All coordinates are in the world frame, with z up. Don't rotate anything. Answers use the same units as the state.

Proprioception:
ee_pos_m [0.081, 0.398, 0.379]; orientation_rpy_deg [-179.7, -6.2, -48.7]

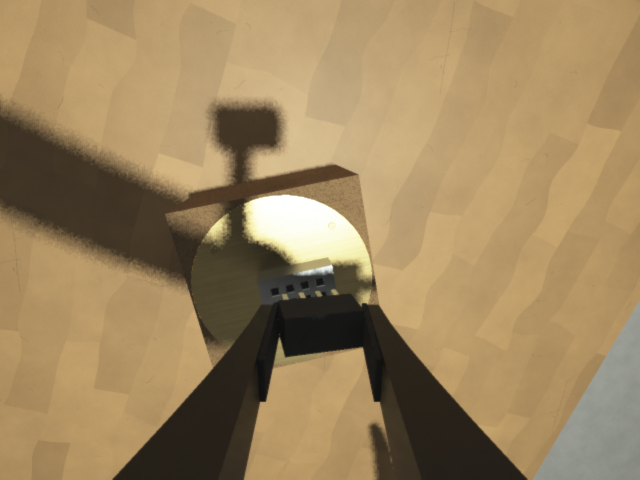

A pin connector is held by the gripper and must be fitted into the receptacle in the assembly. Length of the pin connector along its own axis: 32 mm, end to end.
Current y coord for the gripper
0.398
